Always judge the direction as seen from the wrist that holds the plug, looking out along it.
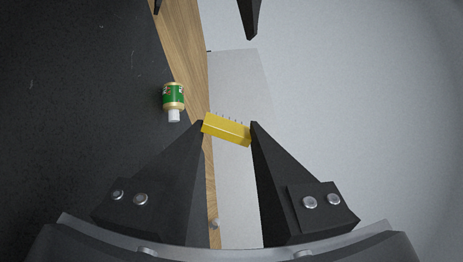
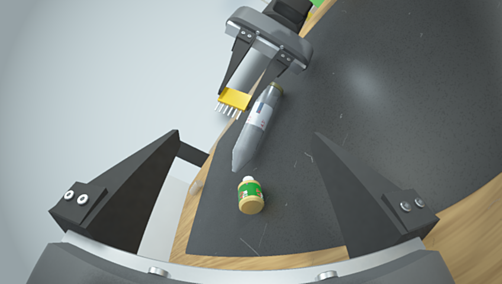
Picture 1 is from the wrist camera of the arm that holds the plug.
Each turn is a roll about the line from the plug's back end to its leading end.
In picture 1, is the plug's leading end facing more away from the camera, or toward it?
Away

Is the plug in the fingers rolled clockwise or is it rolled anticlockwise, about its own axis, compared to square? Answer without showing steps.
Clockwise
